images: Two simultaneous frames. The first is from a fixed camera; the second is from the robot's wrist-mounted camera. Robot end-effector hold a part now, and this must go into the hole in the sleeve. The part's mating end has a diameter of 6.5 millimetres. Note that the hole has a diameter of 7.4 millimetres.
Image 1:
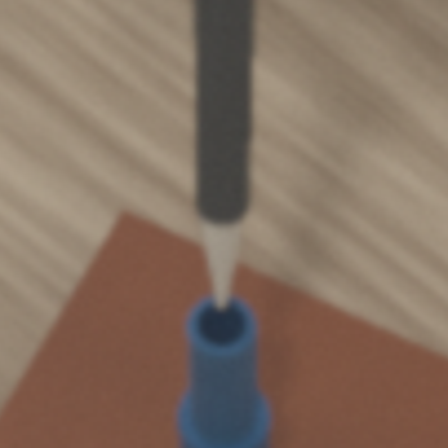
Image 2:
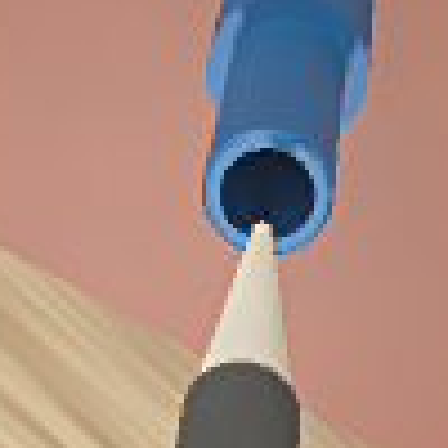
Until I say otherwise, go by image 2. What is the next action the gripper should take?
It's lined up and straight, so guide it straight in.
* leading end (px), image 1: x=221, y=303
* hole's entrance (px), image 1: x=221, y=324
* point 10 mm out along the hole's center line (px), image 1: x=221, y=293
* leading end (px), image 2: x=262, y=230
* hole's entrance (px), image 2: x=267, y=194
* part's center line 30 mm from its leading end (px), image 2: x=242, y=400
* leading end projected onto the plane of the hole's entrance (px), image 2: x=267, y=198
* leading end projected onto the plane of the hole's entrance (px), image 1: x=221, y=325
